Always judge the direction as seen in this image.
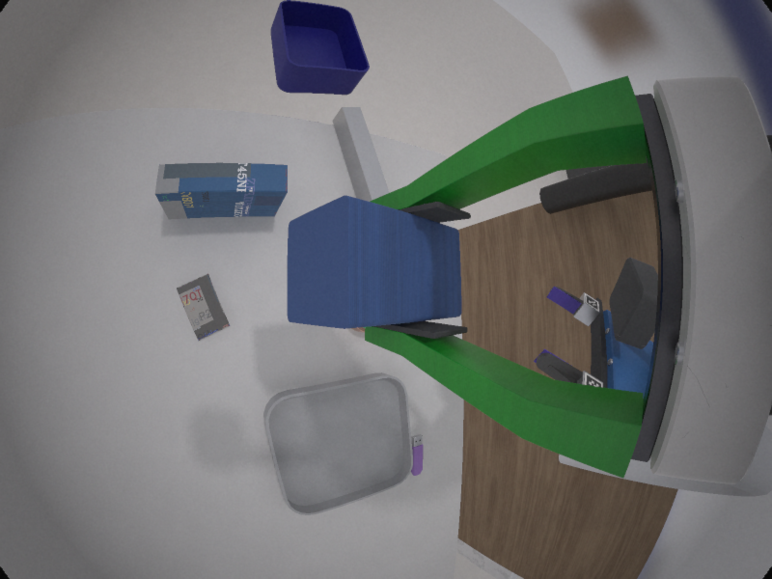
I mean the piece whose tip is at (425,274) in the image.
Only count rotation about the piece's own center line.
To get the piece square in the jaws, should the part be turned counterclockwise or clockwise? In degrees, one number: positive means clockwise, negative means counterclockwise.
4

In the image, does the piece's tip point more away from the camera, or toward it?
Away

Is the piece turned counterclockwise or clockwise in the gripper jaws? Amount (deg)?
Counterclockwise, 4 deg
